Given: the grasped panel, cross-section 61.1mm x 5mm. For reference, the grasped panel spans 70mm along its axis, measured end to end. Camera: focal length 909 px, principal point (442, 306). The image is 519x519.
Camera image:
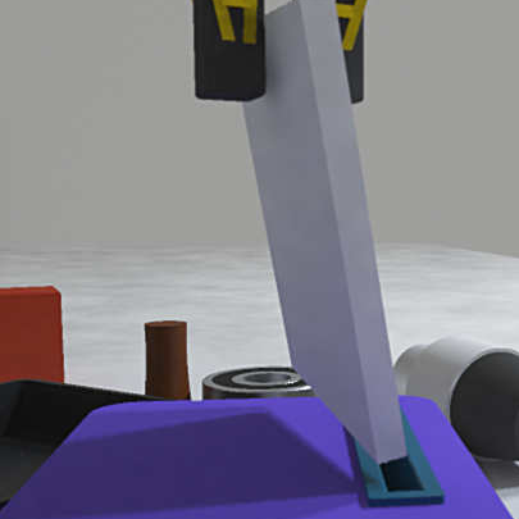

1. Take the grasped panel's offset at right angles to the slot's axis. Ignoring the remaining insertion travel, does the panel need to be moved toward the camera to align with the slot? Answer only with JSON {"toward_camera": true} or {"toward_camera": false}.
{"toward_camera": true}

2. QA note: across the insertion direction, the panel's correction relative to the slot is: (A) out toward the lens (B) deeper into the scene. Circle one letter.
A

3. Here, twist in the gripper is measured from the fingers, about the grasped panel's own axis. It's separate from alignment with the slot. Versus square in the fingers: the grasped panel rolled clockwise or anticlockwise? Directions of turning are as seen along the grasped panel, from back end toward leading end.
clockwise

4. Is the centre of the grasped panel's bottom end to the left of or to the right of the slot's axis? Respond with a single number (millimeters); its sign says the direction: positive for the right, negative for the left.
-8

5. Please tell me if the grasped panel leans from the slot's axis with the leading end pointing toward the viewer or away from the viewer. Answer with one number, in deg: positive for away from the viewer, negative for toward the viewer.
7

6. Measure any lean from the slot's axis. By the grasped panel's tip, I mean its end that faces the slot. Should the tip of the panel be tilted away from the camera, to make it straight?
No

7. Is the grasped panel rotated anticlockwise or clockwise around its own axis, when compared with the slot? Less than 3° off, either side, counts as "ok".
anticlockwise
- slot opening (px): (385, 437)
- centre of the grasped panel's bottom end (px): (340, 405)
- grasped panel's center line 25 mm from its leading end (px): (317, 276)
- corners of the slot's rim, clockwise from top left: (359, 400), (383, 400), (422, 489), (387, 491)
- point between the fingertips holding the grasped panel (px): (280, 100)
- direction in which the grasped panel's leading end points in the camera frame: [0.14, 0.96, 0.25]
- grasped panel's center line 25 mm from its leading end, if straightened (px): (339, 272)
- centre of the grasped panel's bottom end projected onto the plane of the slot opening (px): (340, 434)
